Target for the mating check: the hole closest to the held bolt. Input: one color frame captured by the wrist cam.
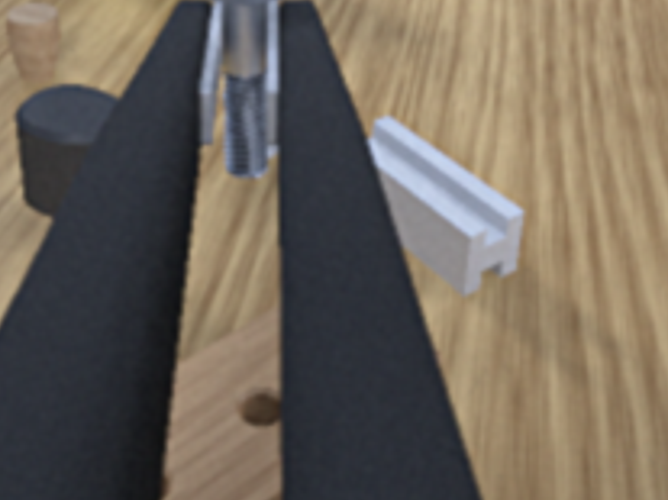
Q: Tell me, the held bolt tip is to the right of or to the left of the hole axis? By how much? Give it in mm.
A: Left, 3.6 mm

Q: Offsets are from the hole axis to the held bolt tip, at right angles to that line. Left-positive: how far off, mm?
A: 3.6 mm

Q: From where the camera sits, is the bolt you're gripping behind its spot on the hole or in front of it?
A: In front

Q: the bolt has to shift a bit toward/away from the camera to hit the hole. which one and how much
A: away, 4.0 mm

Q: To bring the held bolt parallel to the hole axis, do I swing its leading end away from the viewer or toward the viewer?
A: Away

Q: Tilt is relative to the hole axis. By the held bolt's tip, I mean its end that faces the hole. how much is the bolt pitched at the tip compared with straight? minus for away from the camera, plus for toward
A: +6°

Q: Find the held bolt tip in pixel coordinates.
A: (246, 169)

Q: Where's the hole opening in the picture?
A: (261, 406)

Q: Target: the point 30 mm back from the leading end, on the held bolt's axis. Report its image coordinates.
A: (245, 12)

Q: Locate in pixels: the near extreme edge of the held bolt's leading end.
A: (246, 180)

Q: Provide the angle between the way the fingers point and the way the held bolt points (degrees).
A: 90°

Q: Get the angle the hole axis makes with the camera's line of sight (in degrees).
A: 43°

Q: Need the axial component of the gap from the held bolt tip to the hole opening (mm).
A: 62.5 mm

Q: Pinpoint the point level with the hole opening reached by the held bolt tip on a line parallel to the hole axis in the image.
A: (244, 422)

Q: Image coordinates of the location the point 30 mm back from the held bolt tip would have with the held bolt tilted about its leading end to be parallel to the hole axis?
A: (248, 20)

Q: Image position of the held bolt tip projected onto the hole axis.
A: (266, 156)
